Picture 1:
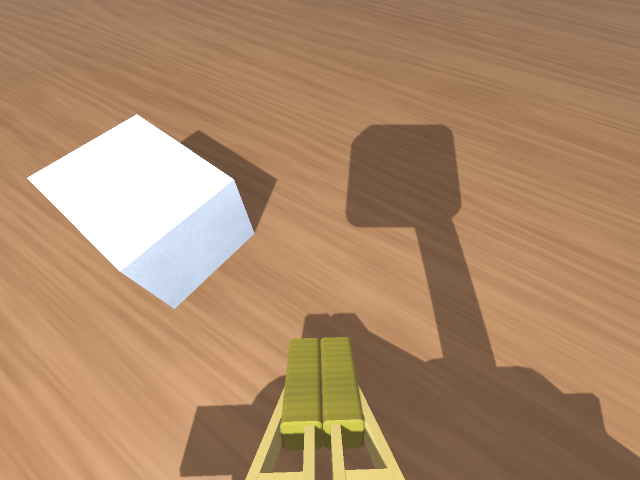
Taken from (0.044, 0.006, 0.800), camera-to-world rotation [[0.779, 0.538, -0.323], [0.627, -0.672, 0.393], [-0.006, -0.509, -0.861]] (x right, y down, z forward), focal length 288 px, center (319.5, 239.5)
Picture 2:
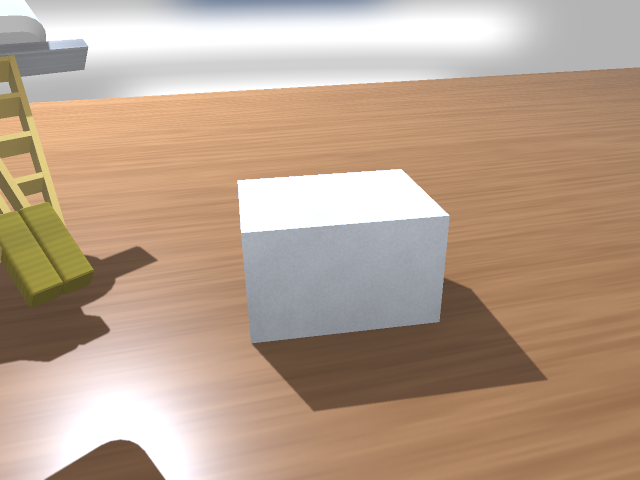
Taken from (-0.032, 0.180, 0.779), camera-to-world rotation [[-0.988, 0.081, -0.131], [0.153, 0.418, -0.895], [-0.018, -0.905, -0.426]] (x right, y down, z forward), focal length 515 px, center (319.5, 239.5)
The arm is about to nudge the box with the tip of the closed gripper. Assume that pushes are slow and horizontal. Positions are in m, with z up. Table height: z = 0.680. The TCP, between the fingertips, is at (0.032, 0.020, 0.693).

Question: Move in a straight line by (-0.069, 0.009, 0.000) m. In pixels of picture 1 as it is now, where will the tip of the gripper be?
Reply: (210, 229)

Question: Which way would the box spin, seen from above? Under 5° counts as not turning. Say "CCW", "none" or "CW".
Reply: CCW
